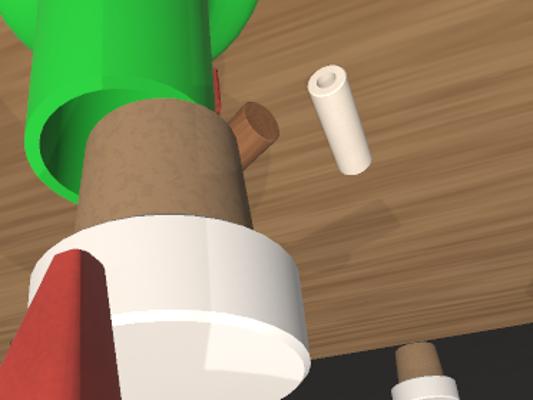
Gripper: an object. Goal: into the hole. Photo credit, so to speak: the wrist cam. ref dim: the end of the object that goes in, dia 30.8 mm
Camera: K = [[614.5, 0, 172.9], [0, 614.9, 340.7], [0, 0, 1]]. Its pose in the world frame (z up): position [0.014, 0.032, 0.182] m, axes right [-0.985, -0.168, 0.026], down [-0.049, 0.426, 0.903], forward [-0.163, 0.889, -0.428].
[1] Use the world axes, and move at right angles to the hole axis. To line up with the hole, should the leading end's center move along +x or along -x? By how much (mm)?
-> 6.7 mm +x
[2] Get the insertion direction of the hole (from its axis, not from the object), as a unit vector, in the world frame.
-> [0.00, 0.00, -1.00]
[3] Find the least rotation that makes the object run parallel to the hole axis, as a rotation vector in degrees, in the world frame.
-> [0, 0, 0]
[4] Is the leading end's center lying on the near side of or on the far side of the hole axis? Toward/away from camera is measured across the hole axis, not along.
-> near side
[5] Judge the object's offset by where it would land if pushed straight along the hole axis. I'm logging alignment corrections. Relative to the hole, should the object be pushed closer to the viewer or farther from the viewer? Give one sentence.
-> It should be pushed farther from the viewer.
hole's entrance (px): [122, 153]
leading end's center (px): [162, 157]
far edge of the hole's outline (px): [124, 205]
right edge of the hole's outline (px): [203, 154]
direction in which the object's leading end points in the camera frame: [-0.03, -0.90, 0.43]
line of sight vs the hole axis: 48 degrees
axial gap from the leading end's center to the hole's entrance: 5.6 mm
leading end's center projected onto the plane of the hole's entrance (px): [161, 134]
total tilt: 0 degrees
